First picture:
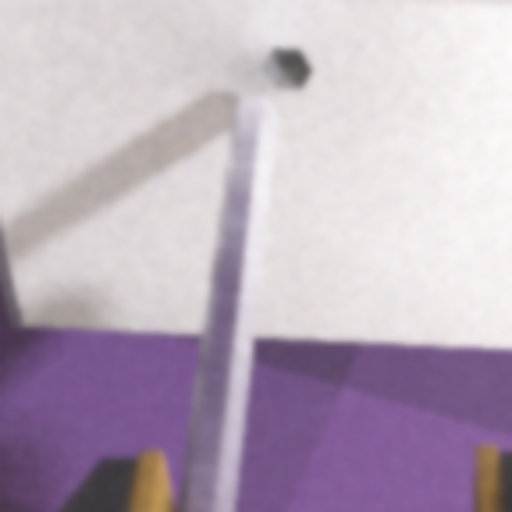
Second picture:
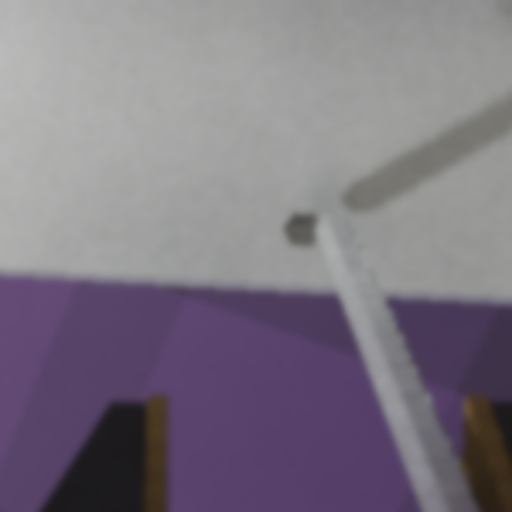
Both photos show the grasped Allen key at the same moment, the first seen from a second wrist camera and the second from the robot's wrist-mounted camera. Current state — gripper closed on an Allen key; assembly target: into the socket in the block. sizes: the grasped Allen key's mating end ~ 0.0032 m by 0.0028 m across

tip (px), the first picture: (255, 111)
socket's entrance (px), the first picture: (287, 69)
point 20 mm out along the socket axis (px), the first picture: (270, 245)
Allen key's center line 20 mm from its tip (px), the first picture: (229, 320)
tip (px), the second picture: (333, 228)
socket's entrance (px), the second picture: (303, 229)
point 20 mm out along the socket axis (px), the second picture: (334, 366)
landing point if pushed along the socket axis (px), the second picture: (329, 213)
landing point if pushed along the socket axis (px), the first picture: (258, 90)
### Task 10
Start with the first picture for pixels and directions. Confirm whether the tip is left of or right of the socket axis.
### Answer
left
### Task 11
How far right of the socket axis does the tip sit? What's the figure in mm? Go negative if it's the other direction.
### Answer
-1.9
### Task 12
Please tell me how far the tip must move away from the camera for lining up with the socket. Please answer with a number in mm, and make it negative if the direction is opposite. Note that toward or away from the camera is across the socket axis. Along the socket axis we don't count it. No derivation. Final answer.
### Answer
-2.0
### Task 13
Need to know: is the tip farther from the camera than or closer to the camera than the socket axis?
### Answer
farther
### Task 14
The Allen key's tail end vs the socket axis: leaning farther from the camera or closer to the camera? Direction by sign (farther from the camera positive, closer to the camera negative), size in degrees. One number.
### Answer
+6
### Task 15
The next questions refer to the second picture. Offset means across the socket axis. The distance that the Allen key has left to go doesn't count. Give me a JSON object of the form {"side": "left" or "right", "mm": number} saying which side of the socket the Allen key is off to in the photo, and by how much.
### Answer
{"side": "right", "mm": 2.6}
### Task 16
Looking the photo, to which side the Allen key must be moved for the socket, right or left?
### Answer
Left
